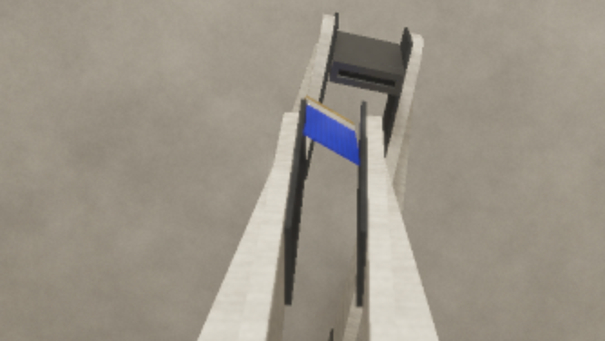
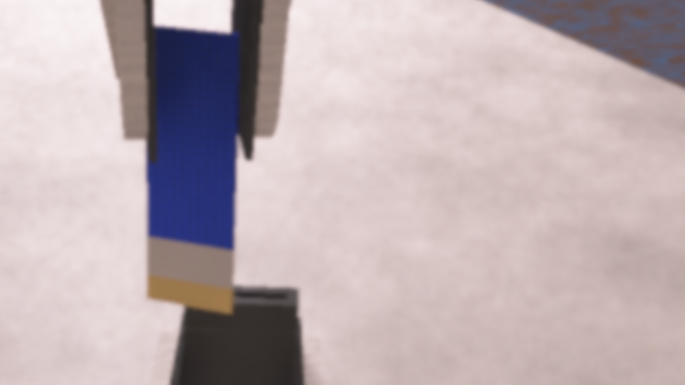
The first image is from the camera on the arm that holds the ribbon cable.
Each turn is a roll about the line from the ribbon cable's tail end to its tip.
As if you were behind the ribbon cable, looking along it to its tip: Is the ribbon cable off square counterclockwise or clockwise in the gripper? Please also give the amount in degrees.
28° clockwise
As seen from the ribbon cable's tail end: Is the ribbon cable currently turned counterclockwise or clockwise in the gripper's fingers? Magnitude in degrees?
28° clockwise
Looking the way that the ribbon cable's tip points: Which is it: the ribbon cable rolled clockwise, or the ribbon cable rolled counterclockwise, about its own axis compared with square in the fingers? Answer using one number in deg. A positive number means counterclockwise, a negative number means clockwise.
-28
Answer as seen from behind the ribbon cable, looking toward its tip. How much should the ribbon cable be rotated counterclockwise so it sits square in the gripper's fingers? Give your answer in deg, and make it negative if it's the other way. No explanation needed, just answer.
28
